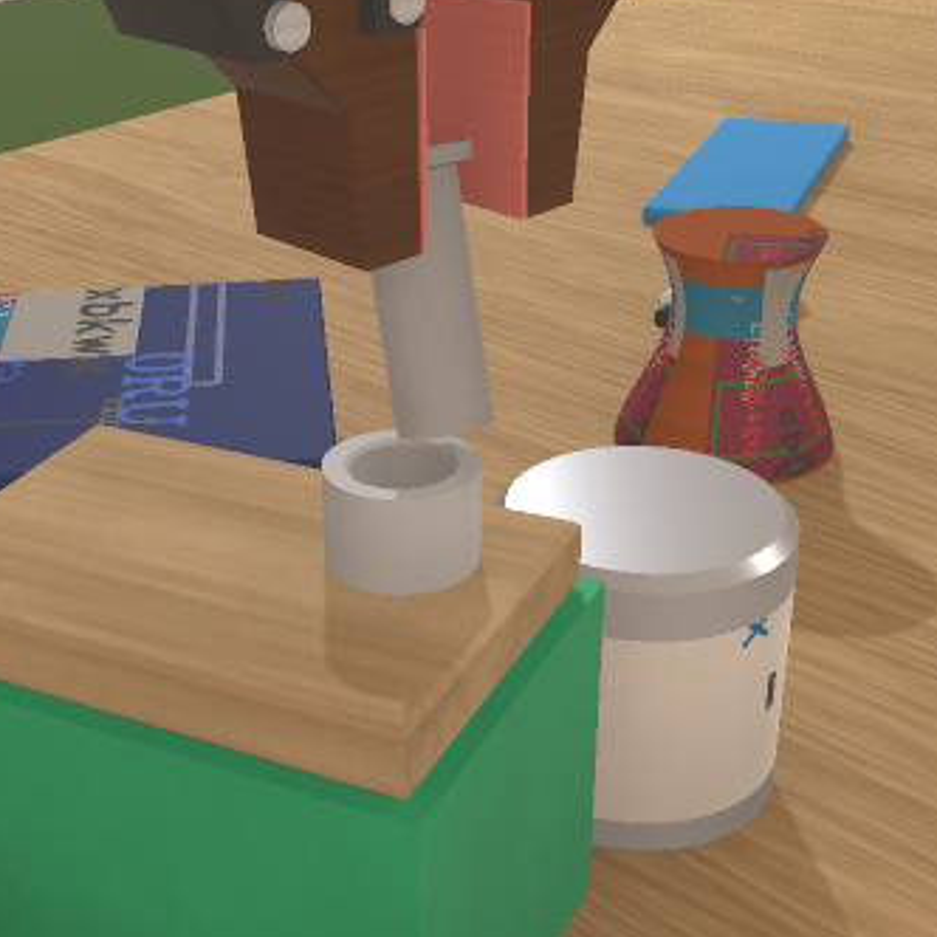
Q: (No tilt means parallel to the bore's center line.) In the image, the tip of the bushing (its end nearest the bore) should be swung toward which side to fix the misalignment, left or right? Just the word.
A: left
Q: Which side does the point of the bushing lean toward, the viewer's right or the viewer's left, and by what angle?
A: The viewer's right, 9°
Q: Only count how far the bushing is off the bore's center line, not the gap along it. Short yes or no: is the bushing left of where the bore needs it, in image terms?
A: No
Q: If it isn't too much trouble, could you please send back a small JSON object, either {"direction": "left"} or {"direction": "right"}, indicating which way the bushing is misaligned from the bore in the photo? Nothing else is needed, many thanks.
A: {"direction": "right"}
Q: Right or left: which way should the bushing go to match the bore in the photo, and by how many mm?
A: Left, 5.4 mm
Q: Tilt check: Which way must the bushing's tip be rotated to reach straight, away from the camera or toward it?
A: The tip must be rotated 15° away from the camera.
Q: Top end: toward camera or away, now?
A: away
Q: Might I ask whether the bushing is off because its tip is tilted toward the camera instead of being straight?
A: Yes
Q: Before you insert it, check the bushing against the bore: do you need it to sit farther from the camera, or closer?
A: Closer
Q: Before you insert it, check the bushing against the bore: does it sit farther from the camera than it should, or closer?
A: Farther
